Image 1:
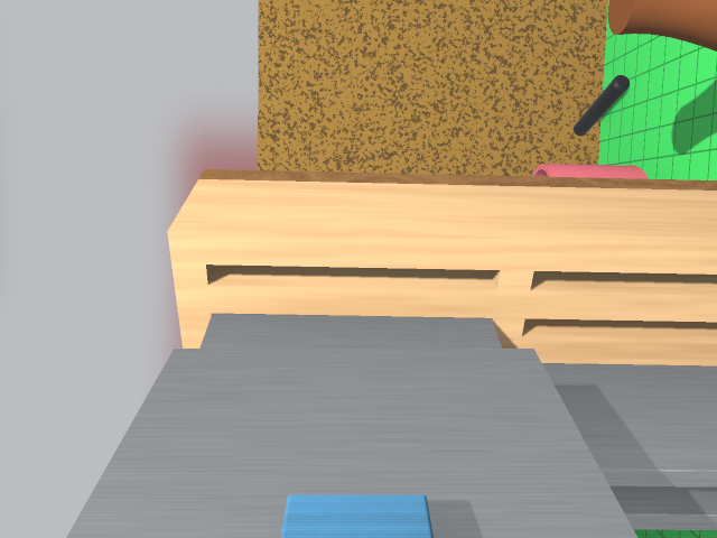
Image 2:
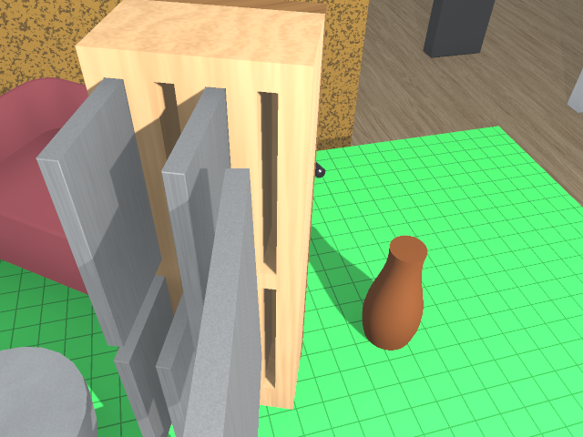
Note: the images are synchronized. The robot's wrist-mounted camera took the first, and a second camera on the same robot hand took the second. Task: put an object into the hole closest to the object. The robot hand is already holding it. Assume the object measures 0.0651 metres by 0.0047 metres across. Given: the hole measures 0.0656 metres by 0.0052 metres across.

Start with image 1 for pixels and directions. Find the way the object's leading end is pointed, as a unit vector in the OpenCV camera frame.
[0.00, -0.36, 0.93]
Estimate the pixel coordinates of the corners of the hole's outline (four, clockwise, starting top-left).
(205, 264), (500, 270), (497, 290), (208, 284)
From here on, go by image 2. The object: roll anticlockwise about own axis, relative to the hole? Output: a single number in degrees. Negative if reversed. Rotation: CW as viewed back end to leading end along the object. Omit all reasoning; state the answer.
1
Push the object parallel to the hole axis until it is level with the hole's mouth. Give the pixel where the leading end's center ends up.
(268, 197)
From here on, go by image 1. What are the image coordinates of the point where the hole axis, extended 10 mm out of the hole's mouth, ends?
(353, 301)
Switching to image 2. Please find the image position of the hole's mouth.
(268, 197)
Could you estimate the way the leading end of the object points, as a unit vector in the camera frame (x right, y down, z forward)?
[0.00, -0.67, 0.74]
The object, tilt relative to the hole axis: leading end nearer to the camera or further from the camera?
further
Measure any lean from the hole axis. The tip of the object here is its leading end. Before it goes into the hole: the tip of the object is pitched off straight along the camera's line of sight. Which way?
Away from the lens
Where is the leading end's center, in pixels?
(246, 278)
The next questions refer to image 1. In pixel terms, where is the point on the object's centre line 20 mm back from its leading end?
(353, 424)
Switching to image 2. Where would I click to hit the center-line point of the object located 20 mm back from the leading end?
(241, 350)
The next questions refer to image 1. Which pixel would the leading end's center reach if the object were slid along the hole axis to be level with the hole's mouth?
(353, 277)
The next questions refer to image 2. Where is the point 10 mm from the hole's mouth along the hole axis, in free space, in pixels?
(261, 220)
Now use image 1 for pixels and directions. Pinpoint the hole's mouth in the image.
(353, 277)
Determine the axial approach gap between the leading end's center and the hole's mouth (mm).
30.3 mm
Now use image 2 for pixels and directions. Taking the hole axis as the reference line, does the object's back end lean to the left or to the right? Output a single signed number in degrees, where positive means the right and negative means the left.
7
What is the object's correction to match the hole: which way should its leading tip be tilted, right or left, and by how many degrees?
Right, 7 degrees
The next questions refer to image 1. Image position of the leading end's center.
(353, 359)
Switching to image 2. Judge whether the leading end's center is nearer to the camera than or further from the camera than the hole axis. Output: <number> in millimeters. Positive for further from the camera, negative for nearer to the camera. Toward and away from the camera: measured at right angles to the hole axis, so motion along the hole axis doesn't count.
0.0
